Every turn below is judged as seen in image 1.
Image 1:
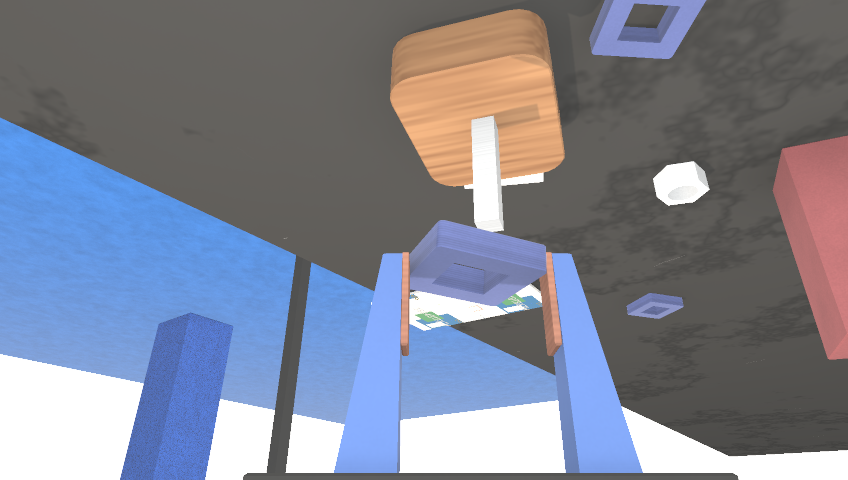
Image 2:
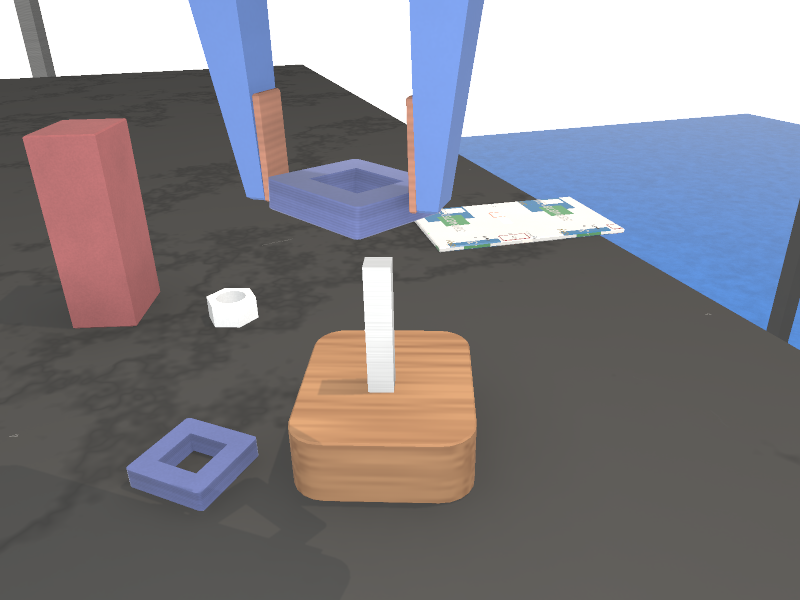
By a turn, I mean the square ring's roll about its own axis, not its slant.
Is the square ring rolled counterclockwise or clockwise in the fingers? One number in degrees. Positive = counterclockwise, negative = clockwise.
-20
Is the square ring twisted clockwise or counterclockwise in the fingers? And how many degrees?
Clockwise, 20°
